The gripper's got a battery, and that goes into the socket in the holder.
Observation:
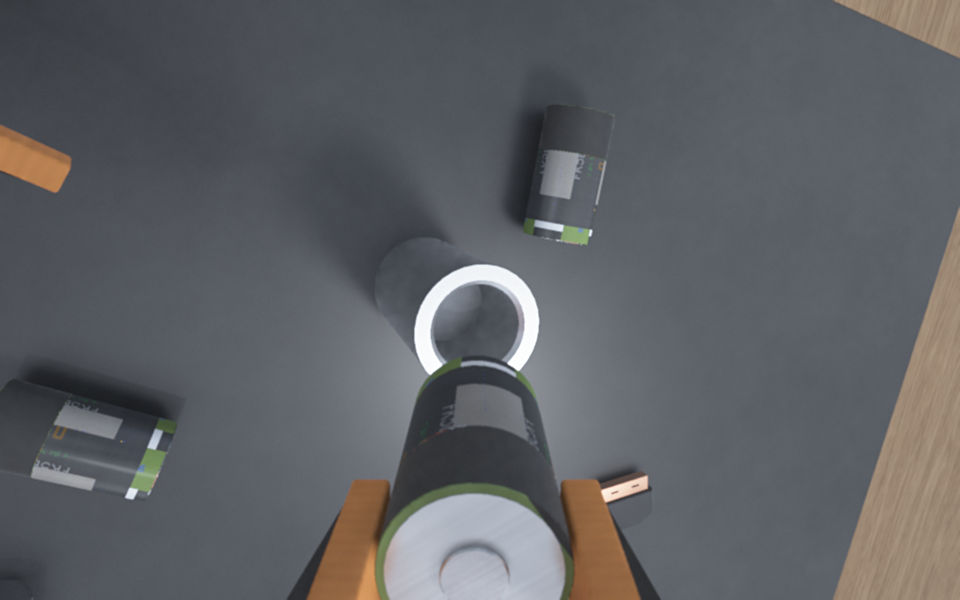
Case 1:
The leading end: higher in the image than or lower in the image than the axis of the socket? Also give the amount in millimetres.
Lower, 4.7 mm
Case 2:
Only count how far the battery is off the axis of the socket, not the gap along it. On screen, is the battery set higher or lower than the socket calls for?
lower
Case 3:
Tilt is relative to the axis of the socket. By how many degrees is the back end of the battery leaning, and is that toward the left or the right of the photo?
20.3°, toward the left.
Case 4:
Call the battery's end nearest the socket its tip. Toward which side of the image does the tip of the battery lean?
Right
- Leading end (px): (476, 413)
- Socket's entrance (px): (479, 329)
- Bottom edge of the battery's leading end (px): (476, 469)
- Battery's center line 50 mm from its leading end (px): (475, 532)
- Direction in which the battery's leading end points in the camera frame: [0.00, -0.23, 0.97]
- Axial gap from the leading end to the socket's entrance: 57.9 mm
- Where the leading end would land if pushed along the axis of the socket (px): (421, 348)
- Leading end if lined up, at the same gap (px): (551, 386)
